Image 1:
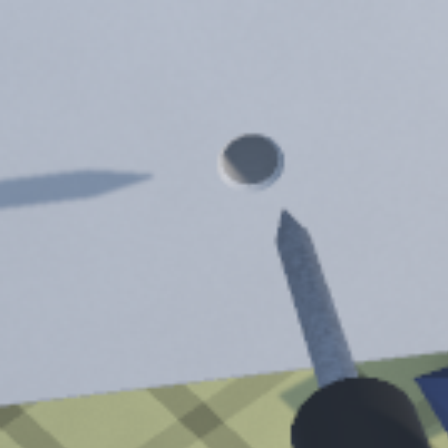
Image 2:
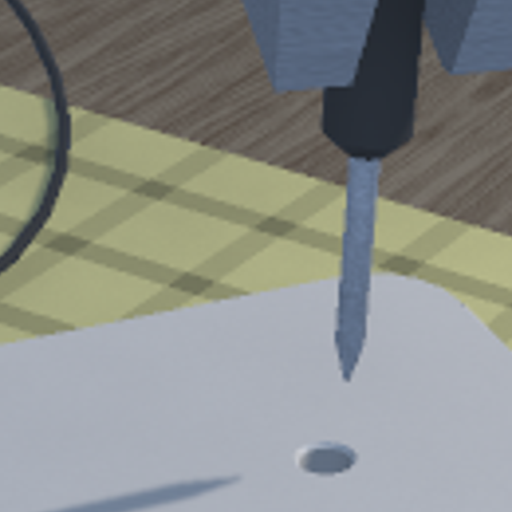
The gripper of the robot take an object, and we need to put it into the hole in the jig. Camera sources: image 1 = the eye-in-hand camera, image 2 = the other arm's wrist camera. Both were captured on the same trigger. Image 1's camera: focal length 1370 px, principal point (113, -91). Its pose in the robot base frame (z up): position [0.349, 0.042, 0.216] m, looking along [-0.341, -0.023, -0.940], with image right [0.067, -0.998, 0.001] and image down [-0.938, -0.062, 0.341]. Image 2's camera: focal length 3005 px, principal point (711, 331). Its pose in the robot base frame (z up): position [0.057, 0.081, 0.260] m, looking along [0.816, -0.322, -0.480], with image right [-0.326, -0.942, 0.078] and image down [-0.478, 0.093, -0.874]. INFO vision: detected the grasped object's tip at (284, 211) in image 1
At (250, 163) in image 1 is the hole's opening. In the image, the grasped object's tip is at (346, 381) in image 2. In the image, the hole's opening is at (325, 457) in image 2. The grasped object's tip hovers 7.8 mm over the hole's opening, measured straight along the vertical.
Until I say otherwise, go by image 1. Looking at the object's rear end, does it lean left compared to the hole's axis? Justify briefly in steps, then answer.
Tip at (284, 211)
20 mm back along its center line: (337, 376)
If it were straight, that would be at (319, 378)
The difference has a component of 17.4 px right
At about 15.23 px/mm, that's 17.4 / 15.23 = 1.1 mm
Its rear end leans asin(1.1 / 20) = 3° that way, so its tip points left
Final answer: No
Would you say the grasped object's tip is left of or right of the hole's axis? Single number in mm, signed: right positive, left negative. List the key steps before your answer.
Tip at (284, 211), hole at (250, 163)
Gap along the axis ≈ 7.8 mm
Pushed straight in, it lands at (273, 161)
Its miss has a component of 22.5 px right
Scale that way ≈ 11.79 px/mm
Offset = 22.5 / 11.79 = 1.9 mm
Final answer: +1.9
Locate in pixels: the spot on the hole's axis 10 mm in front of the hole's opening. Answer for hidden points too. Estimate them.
(262, 228)
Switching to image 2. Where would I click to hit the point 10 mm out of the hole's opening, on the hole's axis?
(327, 363)
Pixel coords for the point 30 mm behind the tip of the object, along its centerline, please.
(371, 79)
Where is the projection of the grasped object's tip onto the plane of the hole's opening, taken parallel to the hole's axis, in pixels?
(345, 454)
